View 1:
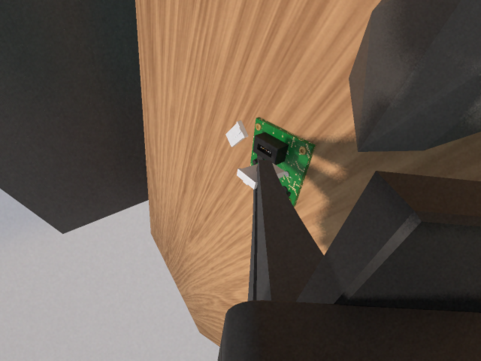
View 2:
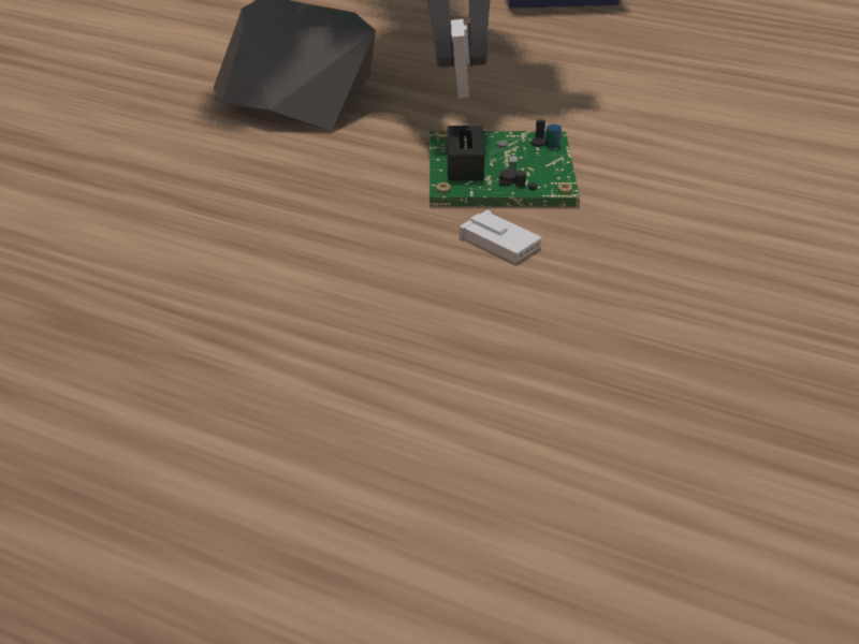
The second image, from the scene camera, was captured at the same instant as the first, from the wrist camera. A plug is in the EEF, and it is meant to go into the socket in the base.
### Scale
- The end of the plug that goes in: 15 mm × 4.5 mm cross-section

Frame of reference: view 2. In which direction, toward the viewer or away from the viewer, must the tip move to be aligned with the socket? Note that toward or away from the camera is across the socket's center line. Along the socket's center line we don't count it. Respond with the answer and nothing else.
toward
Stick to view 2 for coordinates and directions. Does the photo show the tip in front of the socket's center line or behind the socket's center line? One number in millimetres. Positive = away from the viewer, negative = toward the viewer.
22.7
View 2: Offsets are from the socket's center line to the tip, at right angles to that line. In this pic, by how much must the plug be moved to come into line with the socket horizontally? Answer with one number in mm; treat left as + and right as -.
-1.5 mm
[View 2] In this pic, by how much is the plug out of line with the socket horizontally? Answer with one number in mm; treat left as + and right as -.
+1.5 mm
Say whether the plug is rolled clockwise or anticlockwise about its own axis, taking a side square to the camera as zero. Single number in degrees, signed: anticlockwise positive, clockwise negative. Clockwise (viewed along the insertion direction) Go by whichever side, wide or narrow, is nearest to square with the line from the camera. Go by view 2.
-1
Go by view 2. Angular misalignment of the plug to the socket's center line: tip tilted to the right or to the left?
right
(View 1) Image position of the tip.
(276, 168)
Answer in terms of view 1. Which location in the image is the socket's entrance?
(264, 150)
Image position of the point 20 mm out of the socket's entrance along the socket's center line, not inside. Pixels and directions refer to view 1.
(244, 158)
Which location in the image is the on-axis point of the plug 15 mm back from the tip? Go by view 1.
(260, 173)
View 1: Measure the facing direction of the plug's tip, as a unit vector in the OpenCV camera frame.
[0.77, -0.26, 0.58]
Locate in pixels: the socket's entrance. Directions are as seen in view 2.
(465, 139)
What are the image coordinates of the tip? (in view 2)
(463, 90)
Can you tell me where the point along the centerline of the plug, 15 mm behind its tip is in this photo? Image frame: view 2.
(460, 56)
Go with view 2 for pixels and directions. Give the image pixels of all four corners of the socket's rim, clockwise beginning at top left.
(458, 130), (471, 130), (472, 148), (459, 148)
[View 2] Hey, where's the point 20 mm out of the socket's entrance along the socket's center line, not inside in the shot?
(466, 94)
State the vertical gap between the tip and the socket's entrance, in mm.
11.1
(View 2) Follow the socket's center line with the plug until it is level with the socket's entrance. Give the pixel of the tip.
(462, 114)
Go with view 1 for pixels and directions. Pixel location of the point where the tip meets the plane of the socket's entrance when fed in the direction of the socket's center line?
(286, 163)
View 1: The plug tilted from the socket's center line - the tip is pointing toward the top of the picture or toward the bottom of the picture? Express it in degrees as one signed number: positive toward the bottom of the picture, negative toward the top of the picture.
5
